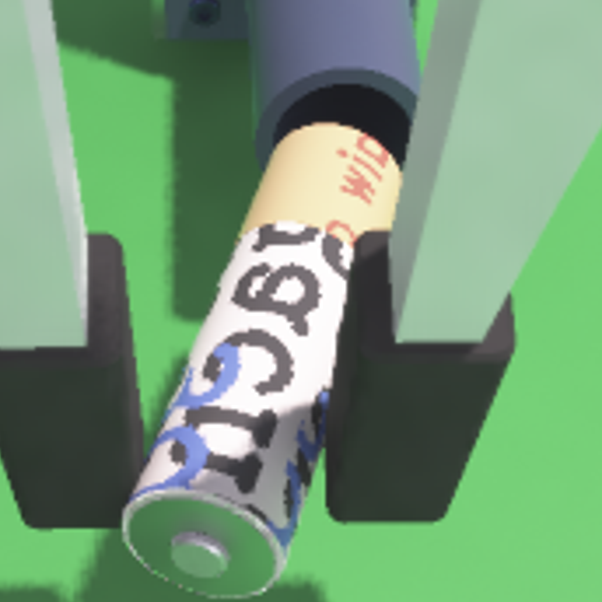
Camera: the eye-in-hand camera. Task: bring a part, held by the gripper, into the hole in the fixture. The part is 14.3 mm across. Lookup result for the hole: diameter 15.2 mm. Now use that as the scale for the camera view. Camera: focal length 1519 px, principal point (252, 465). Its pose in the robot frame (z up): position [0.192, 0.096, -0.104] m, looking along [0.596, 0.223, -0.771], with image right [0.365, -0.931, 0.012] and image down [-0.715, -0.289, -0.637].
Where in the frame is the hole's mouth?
(342, 141)

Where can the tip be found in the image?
(336, 178)

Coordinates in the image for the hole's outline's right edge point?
(412, 133)

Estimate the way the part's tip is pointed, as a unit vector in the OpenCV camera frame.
[0.26, -0.74, 0.62]

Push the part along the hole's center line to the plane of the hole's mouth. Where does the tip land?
(331, 131)

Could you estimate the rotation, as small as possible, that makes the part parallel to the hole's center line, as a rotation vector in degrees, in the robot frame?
[0, 0, 17]

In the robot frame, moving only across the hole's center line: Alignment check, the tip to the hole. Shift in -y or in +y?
-y

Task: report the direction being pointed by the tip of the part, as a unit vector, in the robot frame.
[0.99, 0.11, -0.01]

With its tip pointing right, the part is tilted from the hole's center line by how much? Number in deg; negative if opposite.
17

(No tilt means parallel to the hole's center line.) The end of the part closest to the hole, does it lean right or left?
It leans right.

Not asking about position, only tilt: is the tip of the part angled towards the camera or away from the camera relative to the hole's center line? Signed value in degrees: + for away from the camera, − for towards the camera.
3

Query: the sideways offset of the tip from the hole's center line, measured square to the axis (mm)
1.9 mm
